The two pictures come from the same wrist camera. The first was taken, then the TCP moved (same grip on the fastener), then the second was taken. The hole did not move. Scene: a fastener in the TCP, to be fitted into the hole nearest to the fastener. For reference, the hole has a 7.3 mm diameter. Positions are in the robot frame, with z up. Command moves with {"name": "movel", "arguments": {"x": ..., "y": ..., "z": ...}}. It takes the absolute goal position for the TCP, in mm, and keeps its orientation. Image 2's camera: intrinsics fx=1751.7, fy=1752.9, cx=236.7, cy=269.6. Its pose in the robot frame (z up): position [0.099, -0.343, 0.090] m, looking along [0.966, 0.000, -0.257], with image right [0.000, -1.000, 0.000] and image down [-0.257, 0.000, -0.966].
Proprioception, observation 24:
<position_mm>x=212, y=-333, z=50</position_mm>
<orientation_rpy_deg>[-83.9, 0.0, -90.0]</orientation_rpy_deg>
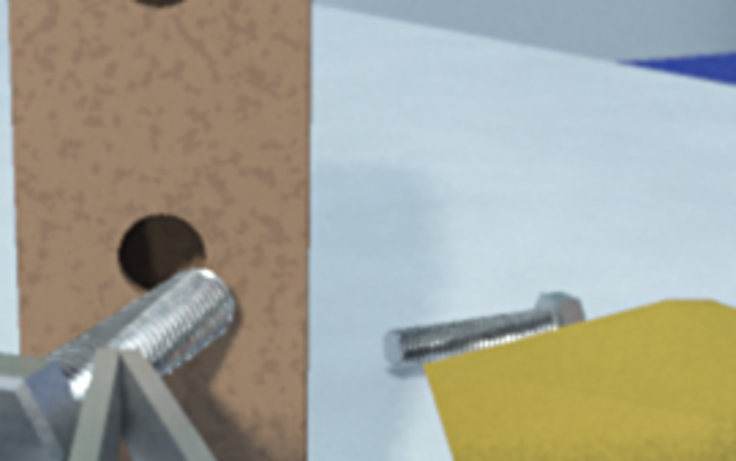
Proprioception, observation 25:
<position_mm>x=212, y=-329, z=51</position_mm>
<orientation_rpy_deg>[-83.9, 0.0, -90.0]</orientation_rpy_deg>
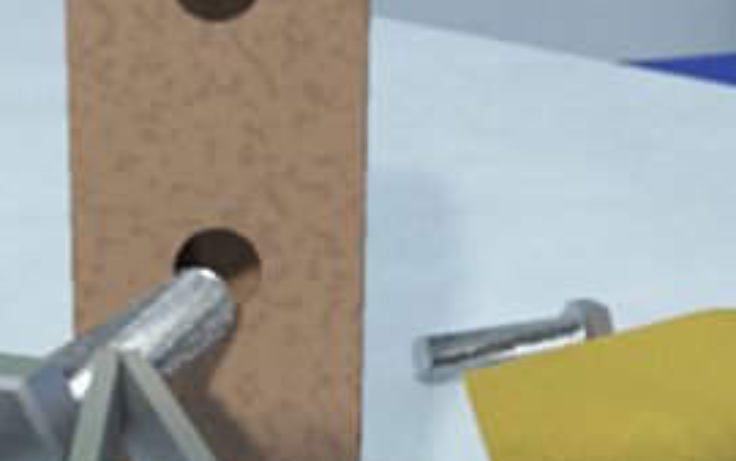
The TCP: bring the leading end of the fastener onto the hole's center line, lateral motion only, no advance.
{"name": "movel", "arguments": {"x": 212, "y": -330, "z": 53}}
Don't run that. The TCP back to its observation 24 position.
{"name": "movel", "arguments": {"x": 212, "y": -333, "z": 50}}
